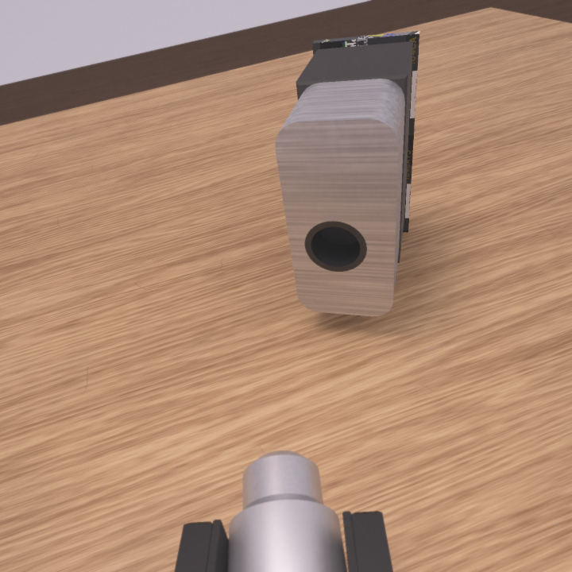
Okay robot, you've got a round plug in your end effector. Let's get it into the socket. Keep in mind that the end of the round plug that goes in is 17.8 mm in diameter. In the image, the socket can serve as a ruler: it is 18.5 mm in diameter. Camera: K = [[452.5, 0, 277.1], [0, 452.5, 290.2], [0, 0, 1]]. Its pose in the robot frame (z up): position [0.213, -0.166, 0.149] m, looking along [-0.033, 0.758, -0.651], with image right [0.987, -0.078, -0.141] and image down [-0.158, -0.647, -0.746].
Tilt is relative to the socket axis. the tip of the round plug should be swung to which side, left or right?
right
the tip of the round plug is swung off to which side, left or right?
left
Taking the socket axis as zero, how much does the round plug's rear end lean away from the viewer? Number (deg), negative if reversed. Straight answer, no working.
-6.0
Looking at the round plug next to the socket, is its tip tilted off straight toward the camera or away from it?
Its tip is tilted off away from the camera.
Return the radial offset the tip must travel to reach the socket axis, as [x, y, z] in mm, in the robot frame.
[-1.2, 0.4, -0.4]
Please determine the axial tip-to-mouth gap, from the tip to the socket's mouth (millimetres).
87 mm
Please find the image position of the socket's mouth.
(335, 247)
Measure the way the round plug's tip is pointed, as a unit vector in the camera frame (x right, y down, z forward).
[-0.05, -0.64, 0.77]
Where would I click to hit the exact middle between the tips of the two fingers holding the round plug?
(288, 546)
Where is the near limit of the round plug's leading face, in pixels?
(283, 450)
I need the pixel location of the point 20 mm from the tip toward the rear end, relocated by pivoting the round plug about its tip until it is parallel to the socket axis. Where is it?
(256, 555)
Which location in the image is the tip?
(280, 464)
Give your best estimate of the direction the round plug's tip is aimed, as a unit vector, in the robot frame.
[0.02, 1.00, -0.02]
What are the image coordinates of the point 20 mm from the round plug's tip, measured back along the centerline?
(286, 556)
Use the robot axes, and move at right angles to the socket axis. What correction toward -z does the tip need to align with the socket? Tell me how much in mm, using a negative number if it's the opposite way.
0
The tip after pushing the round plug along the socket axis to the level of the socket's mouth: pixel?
(338, 246)
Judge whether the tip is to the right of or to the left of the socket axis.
right
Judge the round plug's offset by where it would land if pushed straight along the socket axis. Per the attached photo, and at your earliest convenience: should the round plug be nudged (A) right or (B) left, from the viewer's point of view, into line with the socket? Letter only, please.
B
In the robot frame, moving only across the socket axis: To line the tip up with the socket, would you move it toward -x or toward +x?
-x
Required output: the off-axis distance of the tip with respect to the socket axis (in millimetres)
1 mm
